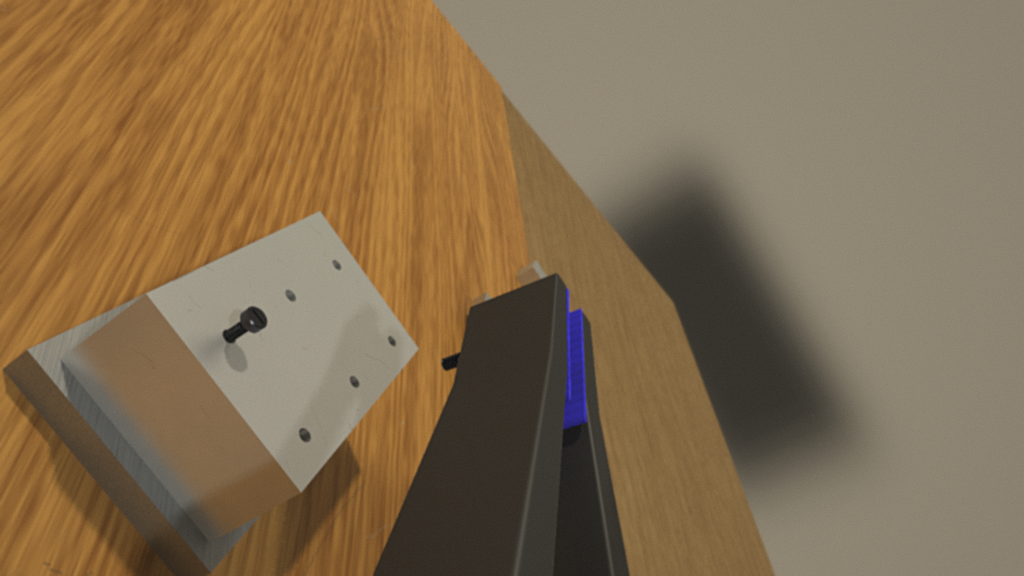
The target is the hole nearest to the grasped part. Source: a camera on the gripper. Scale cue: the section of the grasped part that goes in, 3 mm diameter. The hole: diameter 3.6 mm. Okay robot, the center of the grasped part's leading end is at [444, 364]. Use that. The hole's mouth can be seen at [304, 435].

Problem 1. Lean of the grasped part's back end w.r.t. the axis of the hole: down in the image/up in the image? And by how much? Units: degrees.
Down, 8.7 deg
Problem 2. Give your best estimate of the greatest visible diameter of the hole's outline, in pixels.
16 px
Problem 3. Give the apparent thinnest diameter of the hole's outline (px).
11 px
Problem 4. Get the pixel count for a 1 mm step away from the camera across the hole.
2.9
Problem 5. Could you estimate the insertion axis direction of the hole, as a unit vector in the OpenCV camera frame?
[-0.81, 0.49, 0.33]
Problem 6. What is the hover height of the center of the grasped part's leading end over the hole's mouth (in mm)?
40.2 mm
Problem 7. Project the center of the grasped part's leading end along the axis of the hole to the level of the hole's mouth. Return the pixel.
[308, 443]
